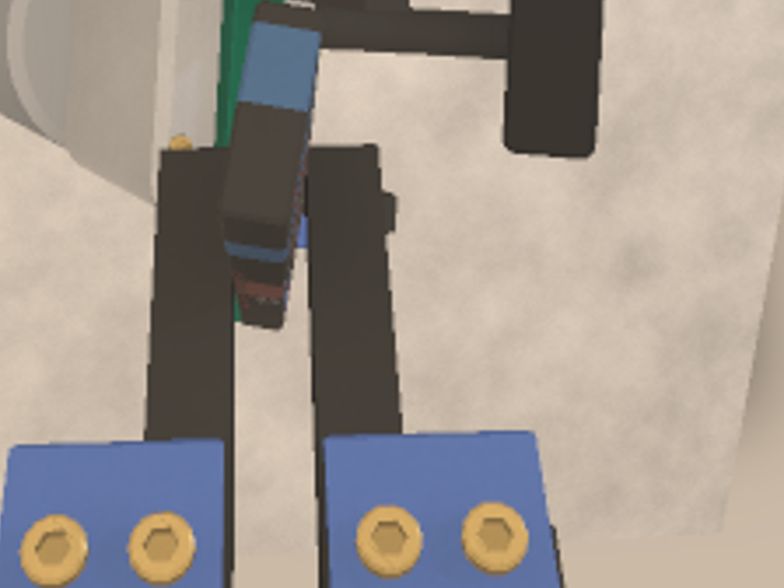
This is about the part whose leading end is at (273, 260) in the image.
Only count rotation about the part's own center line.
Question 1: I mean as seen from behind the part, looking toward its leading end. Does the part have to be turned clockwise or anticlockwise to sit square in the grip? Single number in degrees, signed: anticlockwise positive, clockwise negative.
11
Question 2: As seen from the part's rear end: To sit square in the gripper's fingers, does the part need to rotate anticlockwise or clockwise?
anticlockwise
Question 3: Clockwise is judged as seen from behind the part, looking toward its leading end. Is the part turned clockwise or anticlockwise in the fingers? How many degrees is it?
11 deg clockwise
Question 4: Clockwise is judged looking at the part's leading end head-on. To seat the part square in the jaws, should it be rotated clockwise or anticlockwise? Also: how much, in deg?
11 deg clockwise
